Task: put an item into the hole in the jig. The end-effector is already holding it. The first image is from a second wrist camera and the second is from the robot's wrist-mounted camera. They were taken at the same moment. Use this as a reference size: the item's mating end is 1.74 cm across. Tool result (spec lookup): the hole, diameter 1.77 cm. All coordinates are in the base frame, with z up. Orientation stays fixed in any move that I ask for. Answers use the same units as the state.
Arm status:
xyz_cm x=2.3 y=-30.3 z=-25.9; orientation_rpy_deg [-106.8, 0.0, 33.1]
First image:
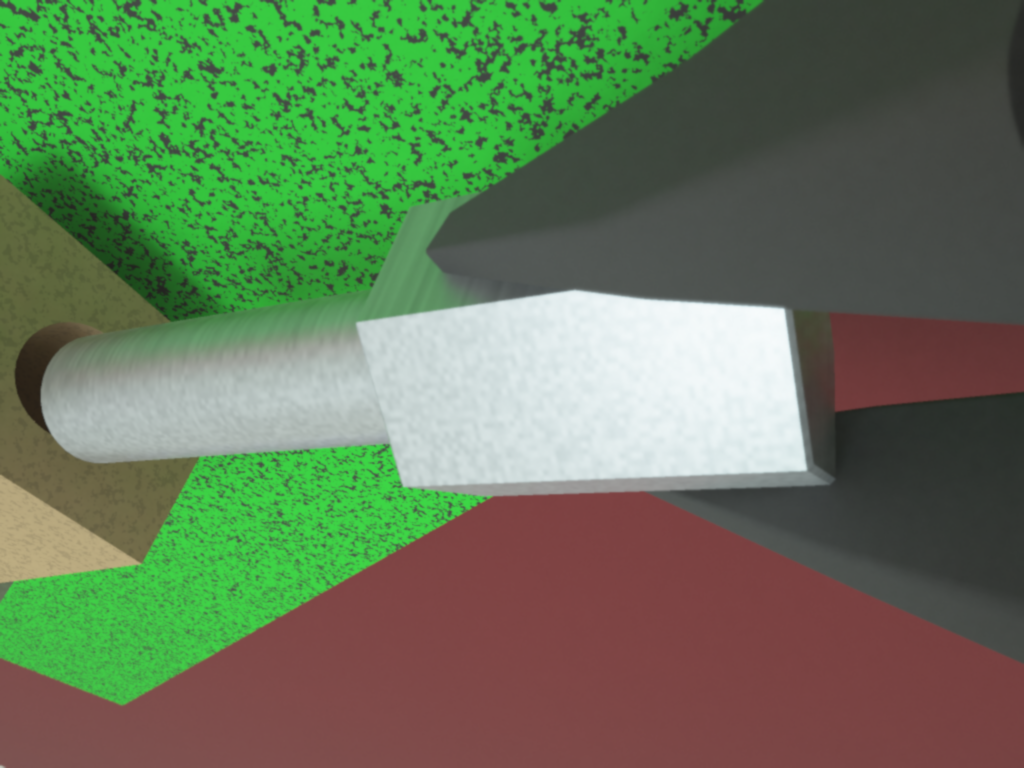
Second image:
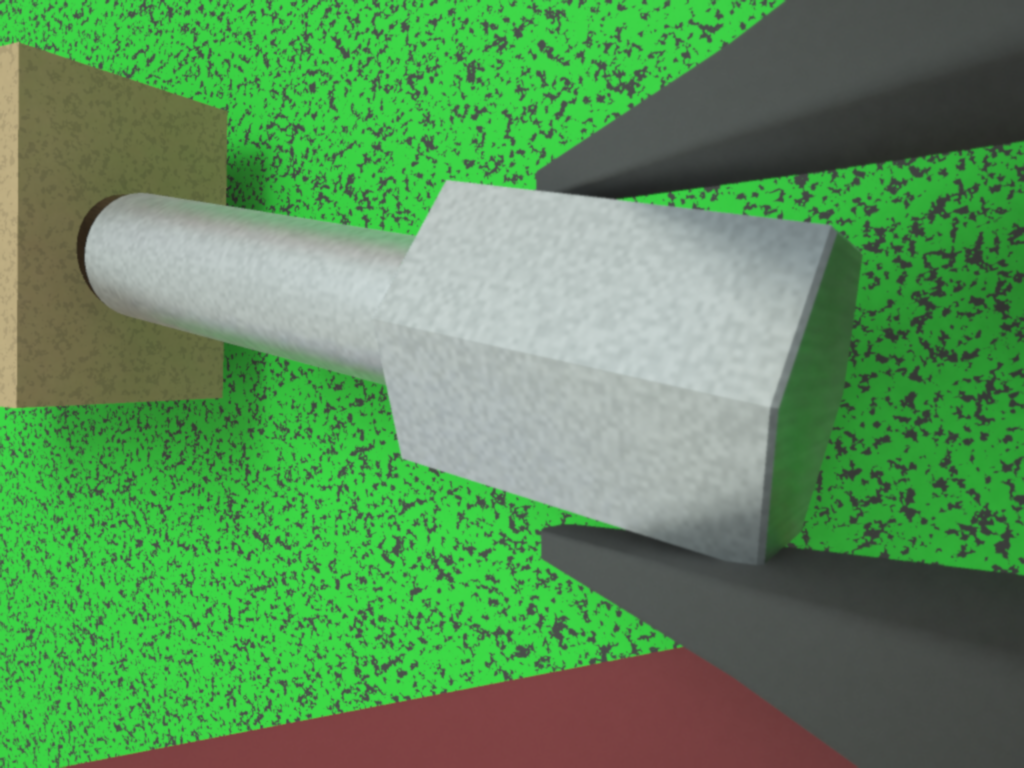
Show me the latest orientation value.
[-106.8, 0.0, 33.1]
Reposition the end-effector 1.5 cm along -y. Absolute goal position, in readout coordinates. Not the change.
x=2.3 y=-31.8 z=-25.9
